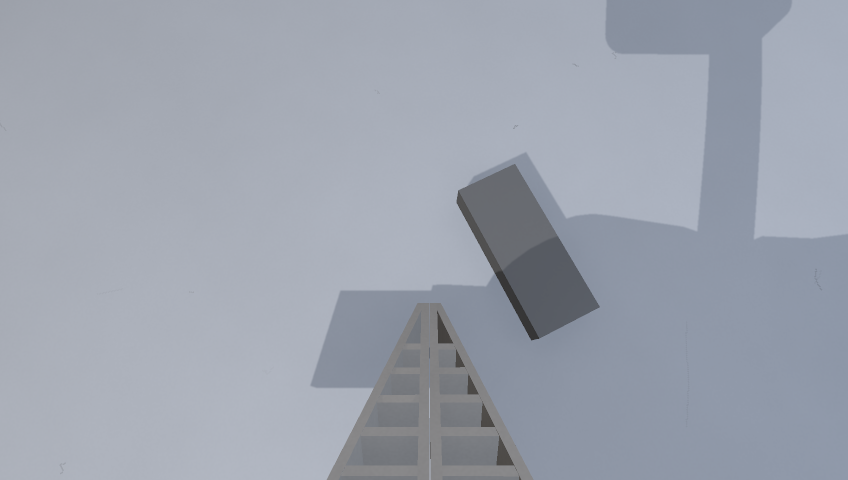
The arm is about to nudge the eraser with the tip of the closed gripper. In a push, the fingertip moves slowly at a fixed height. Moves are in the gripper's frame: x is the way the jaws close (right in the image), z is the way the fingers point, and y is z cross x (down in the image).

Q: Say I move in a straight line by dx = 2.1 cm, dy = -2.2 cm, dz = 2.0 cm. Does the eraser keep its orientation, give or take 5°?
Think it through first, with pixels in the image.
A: The push goes from (429, 318) to (494, 223).
In the image, it goes mostly up.
The center of mass is at (523, 250).
The push's line passes left of the center of mass.
Pushing up, left of the center of mass, turns it clockwise.
Answer: No.
